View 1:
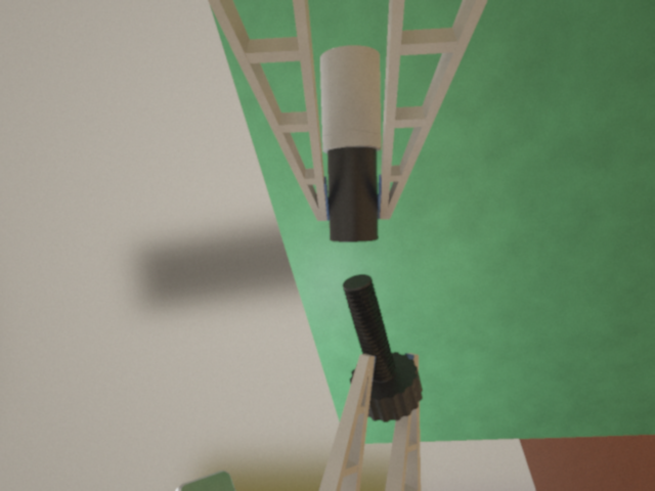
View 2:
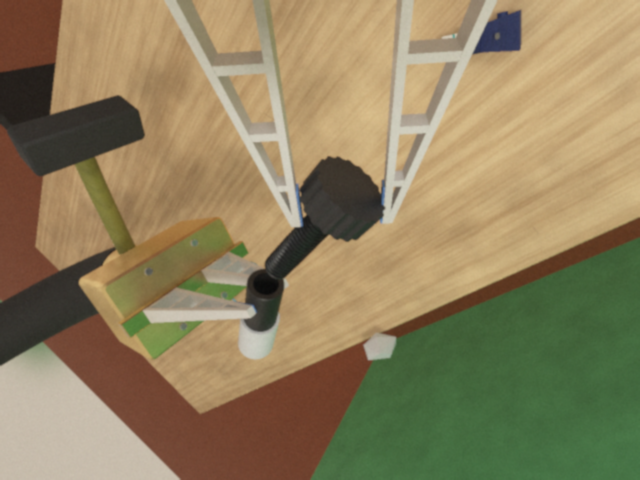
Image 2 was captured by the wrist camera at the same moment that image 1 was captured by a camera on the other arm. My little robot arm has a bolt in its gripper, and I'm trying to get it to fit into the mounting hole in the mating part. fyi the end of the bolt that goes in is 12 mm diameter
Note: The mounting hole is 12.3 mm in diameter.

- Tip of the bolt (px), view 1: (356, 281)
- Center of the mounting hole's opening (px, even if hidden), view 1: (353, 240)
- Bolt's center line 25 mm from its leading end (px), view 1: (372, 335)
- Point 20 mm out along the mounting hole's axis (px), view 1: (355, 294)
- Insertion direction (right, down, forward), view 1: [-0.03, -1.00, -0.09]
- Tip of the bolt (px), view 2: (276, 268)
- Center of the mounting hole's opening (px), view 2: (266, 283)
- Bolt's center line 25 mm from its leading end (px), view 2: (305, 237)
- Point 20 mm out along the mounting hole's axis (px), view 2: (270, 258)
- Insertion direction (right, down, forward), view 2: [-0.20, 0.63, 0.75]
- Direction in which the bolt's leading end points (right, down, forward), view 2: [-0.54, 0.53, 0.65]
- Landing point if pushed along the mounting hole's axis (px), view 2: (272, 287)
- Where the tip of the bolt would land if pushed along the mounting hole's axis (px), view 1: (355, 239)

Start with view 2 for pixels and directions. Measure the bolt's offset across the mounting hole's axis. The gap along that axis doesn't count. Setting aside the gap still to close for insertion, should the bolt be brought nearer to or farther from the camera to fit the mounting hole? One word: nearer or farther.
farther

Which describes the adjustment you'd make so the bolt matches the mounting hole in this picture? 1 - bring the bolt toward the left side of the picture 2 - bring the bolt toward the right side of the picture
1

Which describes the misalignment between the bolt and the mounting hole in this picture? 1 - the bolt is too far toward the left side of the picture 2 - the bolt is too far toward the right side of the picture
2

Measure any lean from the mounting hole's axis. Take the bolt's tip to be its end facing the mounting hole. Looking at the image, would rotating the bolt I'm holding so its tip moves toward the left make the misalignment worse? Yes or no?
Yes

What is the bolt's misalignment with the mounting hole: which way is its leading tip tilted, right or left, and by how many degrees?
Left, 21 degrees

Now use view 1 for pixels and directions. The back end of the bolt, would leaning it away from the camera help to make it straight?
No

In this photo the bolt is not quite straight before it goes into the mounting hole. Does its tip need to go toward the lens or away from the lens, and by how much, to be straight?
Away from the lens, 17°
